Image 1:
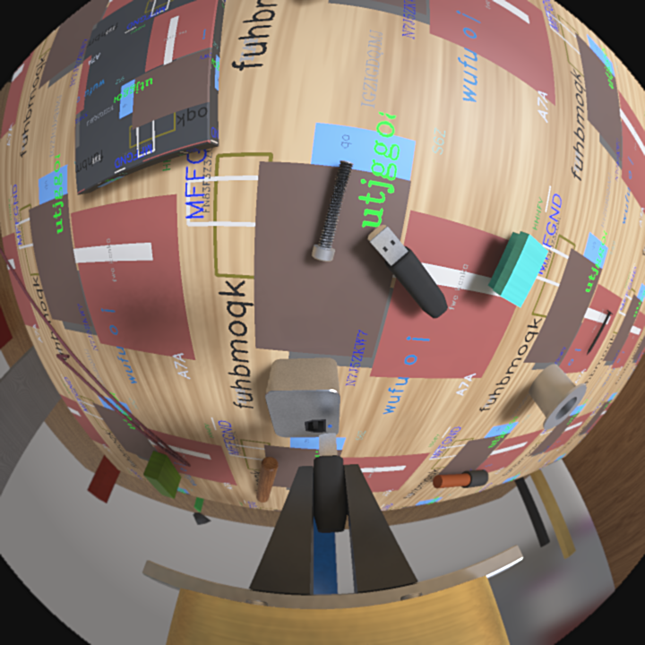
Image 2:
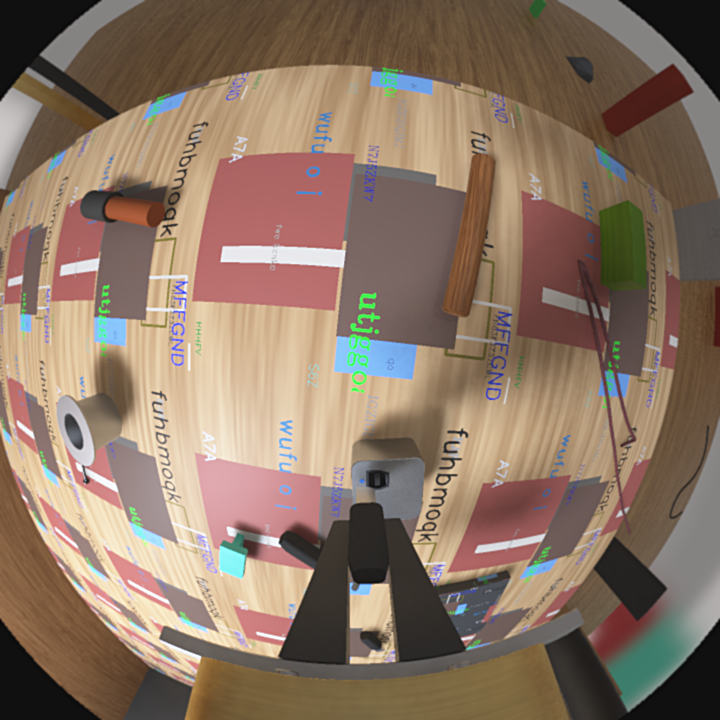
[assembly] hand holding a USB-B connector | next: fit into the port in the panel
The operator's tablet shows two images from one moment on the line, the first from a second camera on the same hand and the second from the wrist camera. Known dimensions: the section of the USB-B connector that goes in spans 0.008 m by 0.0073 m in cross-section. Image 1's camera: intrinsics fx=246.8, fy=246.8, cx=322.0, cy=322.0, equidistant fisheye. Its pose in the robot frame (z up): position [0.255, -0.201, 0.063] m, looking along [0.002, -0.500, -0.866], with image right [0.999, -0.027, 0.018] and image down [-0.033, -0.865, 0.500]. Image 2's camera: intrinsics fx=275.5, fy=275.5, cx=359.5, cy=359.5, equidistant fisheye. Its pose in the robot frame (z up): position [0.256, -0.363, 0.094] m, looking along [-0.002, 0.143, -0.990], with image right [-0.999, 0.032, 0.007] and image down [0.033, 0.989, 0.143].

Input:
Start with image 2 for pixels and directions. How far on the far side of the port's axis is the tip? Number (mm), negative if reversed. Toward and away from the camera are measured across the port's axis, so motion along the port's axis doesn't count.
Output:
1.3
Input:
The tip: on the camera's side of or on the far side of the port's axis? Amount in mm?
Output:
far side, 1.3 mm
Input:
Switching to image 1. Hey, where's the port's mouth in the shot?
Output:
(315, 426)
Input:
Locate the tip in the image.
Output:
(327, 437)
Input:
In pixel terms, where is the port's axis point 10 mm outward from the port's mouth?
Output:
(315, 444)
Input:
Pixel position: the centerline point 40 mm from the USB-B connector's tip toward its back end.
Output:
(330, 525)
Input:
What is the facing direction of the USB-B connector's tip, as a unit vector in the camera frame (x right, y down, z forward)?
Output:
[-0.02, -0.50, 0.87]
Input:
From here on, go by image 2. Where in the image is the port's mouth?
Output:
(377, 480)
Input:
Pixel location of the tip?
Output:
(365, 494)
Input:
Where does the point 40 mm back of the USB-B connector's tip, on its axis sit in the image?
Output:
(368, 570)
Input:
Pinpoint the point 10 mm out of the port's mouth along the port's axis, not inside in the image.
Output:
(379, 493)
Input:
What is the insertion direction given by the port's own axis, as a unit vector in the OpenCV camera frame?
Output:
[-0.01, -0.14, 0.99]
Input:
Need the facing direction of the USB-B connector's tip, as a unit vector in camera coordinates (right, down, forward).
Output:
[-0.01, -0.14, 0.99]
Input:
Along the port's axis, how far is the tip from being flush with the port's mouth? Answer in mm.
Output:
7.9 mm
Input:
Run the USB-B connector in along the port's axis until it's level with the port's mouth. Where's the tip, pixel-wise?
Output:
(365, 483)
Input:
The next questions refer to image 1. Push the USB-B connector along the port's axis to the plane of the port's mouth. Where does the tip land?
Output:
(326, 424)
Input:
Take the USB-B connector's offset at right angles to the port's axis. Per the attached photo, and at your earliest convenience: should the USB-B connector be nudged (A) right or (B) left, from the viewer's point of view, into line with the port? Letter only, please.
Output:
B
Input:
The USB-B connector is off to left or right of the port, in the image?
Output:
Right
